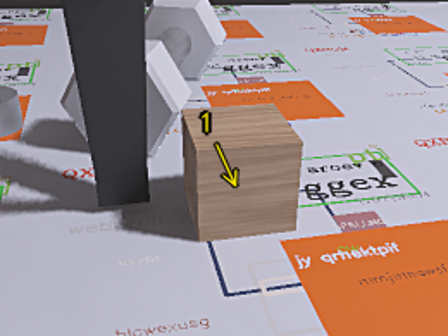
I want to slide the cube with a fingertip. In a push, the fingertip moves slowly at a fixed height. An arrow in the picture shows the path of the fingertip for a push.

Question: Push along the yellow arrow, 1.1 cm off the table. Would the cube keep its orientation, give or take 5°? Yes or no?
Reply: Yes
